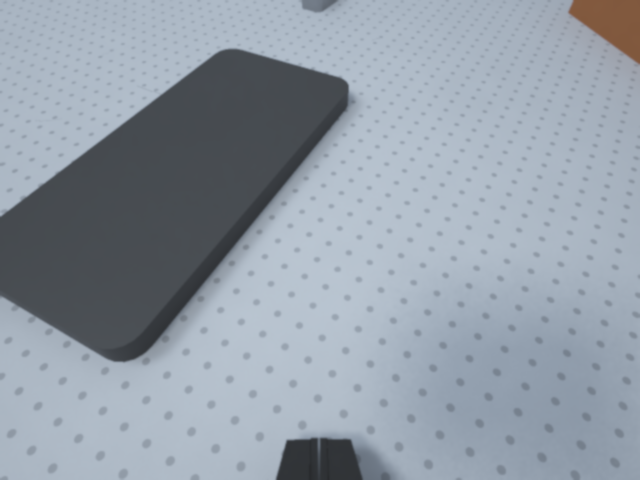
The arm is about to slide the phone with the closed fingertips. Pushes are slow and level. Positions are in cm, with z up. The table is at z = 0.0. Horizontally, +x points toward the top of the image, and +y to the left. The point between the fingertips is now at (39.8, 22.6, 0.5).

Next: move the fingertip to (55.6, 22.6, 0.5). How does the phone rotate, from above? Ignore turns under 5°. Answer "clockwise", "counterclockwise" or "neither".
counterclockwise

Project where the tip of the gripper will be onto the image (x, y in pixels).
(318, 93)

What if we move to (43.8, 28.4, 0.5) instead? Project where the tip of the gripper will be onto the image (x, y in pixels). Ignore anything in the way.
(131, 310)
